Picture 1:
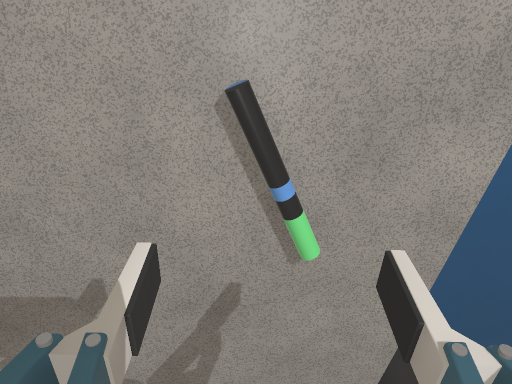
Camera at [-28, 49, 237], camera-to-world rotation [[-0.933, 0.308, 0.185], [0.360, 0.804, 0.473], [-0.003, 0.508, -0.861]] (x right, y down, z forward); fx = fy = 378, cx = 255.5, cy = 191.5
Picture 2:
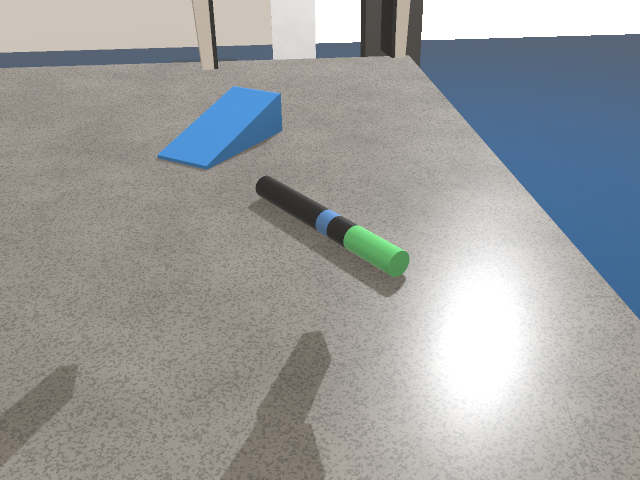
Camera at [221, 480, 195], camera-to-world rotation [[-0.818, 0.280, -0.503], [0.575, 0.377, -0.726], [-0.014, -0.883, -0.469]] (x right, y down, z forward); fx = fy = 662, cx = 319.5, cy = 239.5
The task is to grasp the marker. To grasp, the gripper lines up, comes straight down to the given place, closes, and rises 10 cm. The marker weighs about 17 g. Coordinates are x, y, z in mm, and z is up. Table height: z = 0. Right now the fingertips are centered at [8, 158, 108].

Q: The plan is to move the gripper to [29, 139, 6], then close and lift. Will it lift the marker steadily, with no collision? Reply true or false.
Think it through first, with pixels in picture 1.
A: Open fingertips: [151, 148] and [299, 153]
Their height above the table: 6 mm
Way in: clear.
The fingers overlap it by 10 mm from their tips.
Width at the pads: 34 mm
Once gripped, the pads press on it head-on.
Weight: about 17 g
Center of mass: [278, 180], 22 mm horizontally from the middle of where it's gripped
The pads can hold that.
Answer: true

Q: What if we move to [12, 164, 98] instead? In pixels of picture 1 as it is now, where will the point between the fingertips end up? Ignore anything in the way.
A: [266, 261]

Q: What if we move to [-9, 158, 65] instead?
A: [297, 202]

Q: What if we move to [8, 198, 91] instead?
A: [294, 297]

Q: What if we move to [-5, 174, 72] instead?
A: [299, 235]
